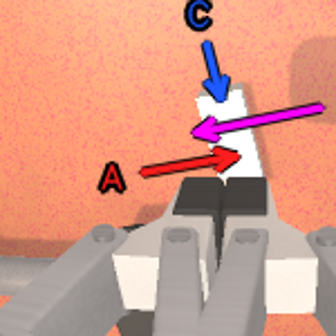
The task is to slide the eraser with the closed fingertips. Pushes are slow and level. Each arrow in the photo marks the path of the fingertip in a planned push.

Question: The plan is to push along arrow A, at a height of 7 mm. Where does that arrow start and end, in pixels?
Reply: From [143, 172] to [234, 156]

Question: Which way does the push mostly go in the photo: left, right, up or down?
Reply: right

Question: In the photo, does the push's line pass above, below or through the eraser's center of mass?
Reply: Below it

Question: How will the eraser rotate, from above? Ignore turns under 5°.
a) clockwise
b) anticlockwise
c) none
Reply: b
